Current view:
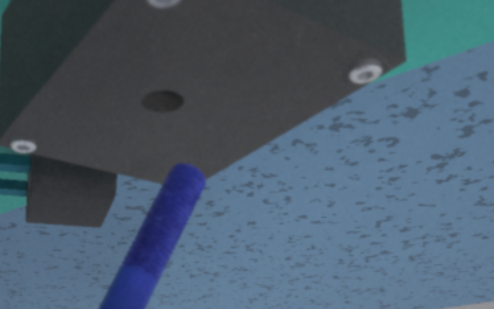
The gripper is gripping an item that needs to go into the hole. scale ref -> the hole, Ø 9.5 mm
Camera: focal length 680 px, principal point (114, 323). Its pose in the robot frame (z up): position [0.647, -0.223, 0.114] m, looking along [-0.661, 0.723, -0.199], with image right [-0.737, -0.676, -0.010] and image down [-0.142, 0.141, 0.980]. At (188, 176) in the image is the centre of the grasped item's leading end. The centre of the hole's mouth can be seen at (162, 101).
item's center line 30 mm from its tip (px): (130, 292)
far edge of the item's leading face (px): (185, 188)
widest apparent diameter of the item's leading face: 37 px
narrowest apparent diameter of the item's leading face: 24 px
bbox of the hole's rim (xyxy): [141, 90, 184, 112]
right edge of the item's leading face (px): (205, 181)
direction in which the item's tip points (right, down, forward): [0.41, -0.81, 0.42]
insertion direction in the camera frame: [0.01, -0.98, 0.20]
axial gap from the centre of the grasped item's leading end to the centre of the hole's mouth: 20.3 mm
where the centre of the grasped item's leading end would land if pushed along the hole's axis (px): (187, 86)
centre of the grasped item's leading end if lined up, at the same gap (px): (162, 188)

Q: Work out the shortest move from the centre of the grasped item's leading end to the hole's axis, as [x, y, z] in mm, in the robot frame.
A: [-0.9, 8.0, 0.0]

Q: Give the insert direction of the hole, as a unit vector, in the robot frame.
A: [0.00, 0.00, -1.00]

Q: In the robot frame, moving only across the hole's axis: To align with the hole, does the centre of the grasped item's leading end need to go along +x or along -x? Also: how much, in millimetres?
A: -x, 0.9 mm

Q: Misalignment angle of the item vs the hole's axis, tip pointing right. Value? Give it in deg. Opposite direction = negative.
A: 21.9

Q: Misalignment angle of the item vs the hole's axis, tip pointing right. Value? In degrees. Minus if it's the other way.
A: 21.9

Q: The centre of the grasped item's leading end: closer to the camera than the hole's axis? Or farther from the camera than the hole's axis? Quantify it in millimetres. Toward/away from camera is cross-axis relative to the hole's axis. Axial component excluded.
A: closer, 6.1 mm

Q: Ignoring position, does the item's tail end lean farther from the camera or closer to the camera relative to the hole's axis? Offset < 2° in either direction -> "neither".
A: closer

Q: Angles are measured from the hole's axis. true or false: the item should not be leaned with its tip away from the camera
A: true

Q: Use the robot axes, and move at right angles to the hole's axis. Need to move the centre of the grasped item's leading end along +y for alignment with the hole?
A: yes
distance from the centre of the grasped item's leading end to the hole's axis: 8.0 mm
